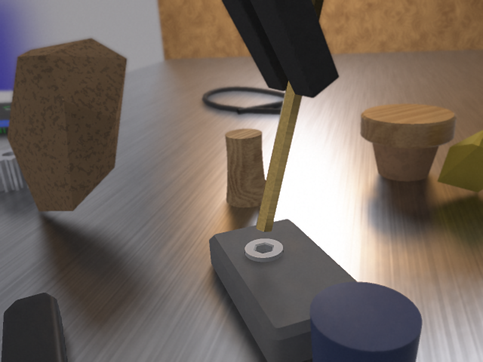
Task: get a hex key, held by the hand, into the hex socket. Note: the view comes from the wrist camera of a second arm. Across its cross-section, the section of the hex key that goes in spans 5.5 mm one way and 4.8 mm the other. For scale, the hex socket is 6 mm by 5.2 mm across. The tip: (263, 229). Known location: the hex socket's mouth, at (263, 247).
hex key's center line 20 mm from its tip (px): (277, 165)
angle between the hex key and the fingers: 45 degrees
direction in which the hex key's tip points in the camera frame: [-0.20, 0.96, 0.20]
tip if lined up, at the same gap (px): (263, 229)
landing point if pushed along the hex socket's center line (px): (264, 247)

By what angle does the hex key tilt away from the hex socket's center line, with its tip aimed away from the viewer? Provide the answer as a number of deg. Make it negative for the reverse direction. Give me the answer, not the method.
-10

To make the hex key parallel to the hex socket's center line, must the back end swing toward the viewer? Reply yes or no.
yes

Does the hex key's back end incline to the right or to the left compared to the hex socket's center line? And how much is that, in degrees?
15 degrees right

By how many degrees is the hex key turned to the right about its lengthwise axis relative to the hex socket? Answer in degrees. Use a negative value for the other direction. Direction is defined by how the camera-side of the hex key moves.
9
